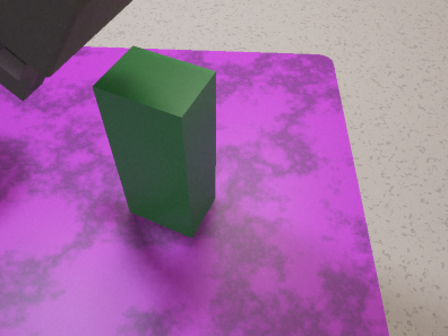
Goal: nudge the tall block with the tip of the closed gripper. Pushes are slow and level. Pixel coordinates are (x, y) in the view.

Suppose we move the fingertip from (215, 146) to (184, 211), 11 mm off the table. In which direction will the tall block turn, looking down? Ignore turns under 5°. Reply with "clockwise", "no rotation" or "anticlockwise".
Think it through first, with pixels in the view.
In the view, it goes mostly down.
The center of mass is at (166, 153). Projected to the push's height, it's at (171, 194).
The push's line passes right of the center of mass.
Pushing down, right of the center of mass, turns it clockwise.
Answer: clockwise
